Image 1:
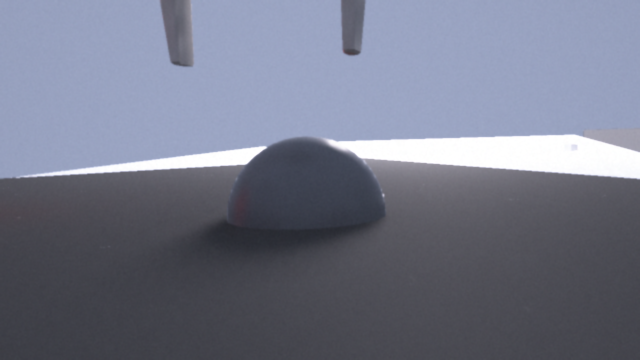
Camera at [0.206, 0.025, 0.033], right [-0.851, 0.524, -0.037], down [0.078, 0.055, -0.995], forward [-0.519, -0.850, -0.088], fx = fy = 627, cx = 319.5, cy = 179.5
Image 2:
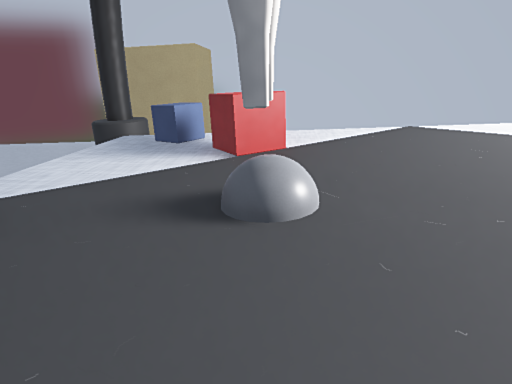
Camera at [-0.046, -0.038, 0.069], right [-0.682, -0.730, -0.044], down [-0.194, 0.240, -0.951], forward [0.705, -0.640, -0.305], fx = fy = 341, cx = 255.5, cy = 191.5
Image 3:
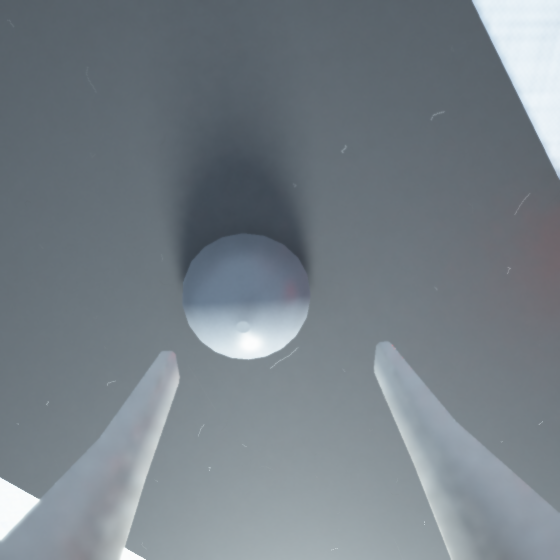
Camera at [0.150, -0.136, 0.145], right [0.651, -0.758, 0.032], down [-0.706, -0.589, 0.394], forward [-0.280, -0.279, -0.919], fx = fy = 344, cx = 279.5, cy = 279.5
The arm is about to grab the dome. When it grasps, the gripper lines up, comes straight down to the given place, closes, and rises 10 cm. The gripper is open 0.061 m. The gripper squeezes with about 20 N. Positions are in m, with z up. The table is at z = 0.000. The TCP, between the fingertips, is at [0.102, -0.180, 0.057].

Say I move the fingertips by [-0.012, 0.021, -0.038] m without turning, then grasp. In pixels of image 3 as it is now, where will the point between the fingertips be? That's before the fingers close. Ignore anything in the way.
[215, 295]

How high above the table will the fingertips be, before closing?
0.019 m

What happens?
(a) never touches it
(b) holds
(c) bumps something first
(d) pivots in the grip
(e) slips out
c
